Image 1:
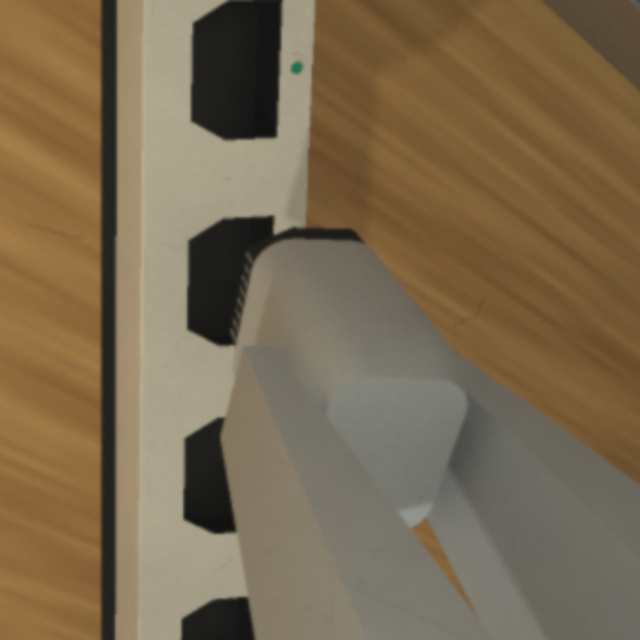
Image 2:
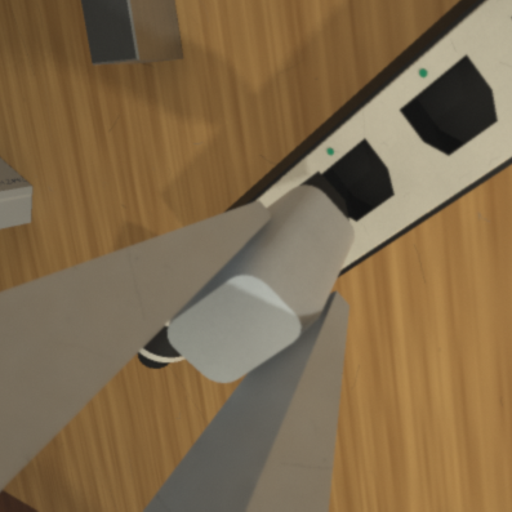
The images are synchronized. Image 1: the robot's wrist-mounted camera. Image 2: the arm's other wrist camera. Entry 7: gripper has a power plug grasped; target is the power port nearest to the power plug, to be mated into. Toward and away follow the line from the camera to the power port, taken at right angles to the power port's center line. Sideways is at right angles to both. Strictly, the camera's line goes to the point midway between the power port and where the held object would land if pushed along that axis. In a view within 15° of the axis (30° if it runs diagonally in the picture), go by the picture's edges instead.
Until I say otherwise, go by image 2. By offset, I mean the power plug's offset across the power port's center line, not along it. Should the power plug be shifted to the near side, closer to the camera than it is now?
Yes

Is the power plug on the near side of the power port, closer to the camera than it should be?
No

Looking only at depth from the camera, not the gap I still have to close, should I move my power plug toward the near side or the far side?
Toward the near side.

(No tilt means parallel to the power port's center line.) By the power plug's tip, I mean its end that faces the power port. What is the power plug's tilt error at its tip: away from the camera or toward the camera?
The tip is off by 19° away from the camera.

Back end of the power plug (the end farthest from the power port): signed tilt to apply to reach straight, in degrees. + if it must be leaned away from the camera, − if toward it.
19°

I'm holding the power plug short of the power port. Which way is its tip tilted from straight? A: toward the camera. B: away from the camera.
B

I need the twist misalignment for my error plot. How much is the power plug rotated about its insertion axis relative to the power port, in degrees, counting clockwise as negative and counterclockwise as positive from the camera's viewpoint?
-3°

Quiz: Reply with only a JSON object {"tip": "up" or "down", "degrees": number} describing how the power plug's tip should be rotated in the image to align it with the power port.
{"tip": "down", "degrees": 11}

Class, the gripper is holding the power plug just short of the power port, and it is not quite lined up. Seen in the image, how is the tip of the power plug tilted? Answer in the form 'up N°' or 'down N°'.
up 11°

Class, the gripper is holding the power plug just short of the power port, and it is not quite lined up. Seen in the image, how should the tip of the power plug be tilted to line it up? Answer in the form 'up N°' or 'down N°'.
down 11°
